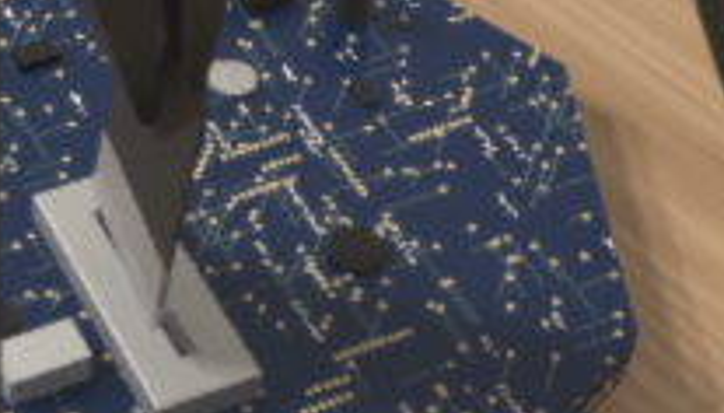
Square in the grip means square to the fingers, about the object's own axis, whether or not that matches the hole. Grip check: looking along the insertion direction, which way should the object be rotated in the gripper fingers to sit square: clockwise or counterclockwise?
Counterclockwise
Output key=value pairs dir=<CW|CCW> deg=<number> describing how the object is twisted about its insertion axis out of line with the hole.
dir=CW deg=8
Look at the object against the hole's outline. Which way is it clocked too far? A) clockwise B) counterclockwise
A
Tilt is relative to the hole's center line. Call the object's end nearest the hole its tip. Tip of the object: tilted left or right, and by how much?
Left by 8°
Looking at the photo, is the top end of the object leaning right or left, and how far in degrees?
Right, 8°
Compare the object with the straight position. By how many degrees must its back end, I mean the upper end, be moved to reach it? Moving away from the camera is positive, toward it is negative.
-5°
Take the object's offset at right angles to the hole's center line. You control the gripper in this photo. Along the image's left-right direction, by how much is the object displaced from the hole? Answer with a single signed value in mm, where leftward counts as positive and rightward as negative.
+2.4 mm
